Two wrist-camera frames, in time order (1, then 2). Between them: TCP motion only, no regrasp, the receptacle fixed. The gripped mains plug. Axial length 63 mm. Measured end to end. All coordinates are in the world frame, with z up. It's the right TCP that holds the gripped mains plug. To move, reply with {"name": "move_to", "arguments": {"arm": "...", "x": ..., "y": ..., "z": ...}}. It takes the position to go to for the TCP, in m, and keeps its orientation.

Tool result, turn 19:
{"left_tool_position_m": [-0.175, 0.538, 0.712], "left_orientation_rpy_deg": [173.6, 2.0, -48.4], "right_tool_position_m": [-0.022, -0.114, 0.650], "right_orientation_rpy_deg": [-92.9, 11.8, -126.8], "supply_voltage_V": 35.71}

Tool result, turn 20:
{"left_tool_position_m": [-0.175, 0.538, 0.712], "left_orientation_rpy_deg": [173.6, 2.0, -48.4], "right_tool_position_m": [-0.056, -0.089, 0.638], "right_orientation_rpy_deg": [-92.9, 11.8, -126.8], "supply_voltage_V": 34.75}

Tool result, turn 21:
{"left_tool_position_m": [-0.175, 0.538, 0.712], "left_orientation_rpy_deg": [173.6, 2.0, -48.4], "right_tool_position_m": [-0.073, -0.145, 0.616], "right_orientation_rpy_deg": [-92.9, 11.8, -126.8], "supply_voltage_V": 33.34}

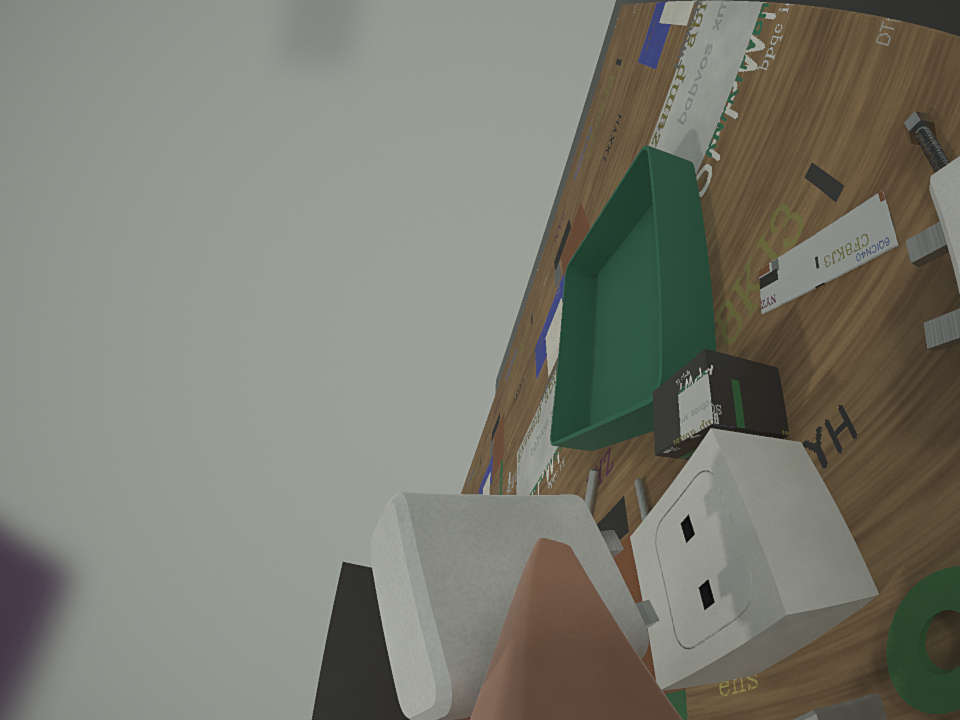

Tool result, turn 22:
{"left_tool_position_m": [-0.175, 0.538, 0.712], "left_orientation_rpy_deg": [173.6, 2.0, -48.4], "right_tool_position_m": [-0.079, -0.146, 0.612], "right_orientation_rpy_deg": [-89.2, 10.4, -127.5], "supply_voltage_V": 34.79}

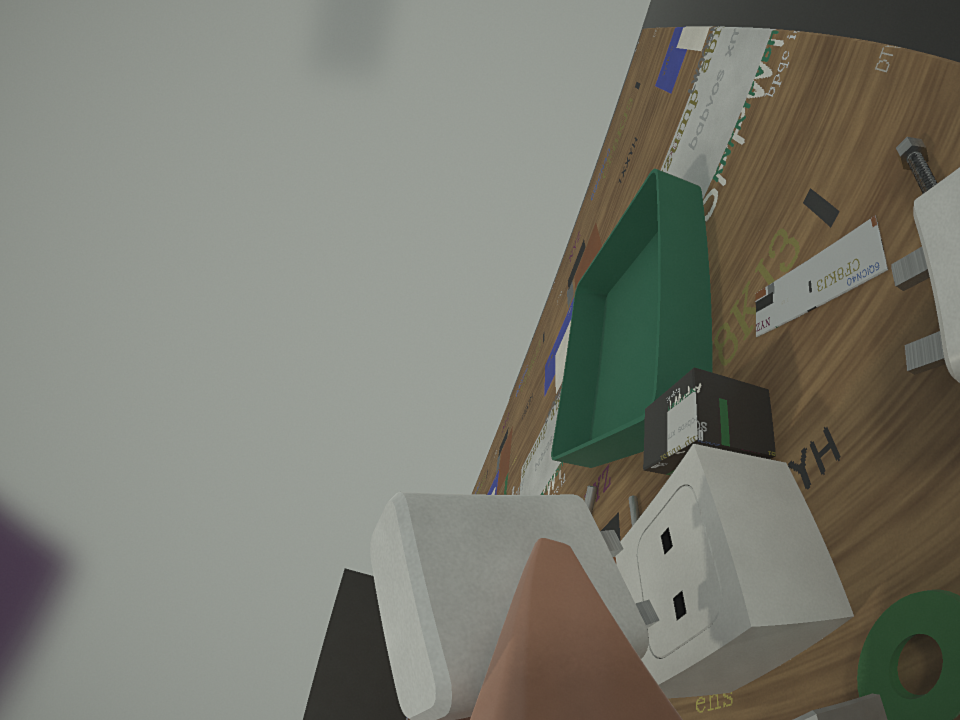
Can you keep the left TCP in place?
{"name": "move_to", "arguments": {"arm": "left", "x": -0.175, "y": 0.538, "z": 0.712}}
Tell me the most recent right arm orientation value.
[-89.2, 10.4, -127.5]
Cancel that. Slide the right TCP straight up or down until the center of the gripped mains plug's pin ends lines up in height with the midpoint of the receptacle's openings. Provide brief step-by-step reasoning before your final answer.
Now at [-0.079, -0.146, 0.612]
Move by [0.000, 0.000, -0.016]
x: -0.079 + 0.000 = -0.079
y: -0.146 + 0.000 = -0.146
z: 0.612 - 0.016 = 0.596
Answer: {"name": "move_to", "arguments": {"arm": "right", "x": -0.079, "y": -0.146, "z": 0.596}}
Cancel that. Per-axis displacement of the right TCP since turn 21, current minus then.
[-0.006, -0.001, -0.004]
